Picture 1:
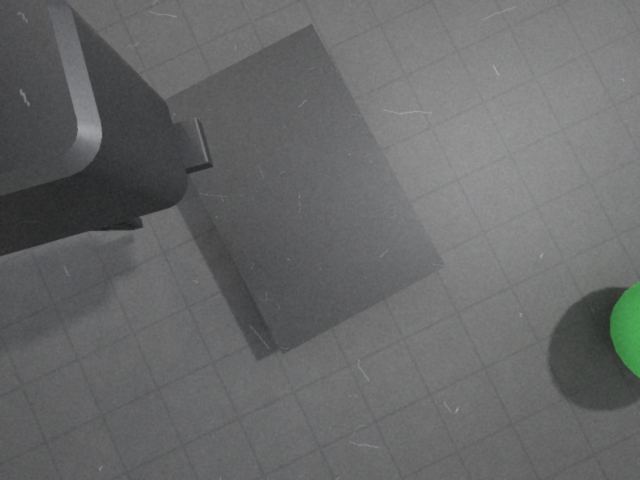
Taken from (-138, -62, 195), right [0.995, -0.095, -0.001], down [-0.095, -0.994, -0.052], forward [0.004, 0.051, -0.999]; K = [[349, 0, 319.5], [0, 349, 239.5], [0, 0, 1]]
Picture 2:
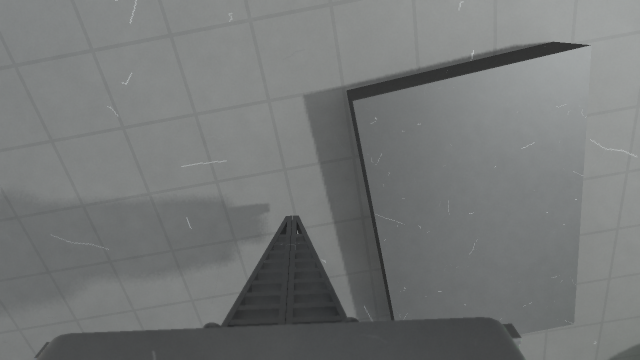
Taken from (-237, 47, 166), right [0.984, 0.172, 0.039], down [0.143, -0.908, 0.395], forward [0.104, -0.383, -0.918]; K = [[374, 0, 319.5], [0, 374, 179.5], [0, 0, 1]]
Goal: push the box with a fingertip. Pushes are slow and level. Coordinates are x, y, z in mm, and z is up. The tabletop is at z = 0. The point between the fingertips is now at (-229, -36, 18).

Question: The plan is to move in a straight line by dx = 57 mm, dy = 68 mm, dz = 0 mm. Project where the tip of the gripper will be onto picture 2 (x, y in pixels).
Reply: (460, 89)

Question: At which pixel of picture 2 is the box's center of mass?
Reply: (469, 216)

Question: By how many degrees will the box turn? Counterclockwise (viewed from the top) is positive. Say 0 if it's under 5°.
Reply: -28

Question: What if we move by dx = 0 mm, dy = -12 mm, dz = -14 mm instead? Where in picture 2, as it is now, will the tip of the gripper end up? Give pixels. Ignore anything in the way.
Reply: (289, 227)

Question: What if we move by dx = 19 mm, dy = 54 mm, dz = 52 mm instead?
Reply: (383, 151)

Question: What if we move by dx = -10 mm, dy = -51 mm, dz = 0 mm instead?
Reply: (257, 305)
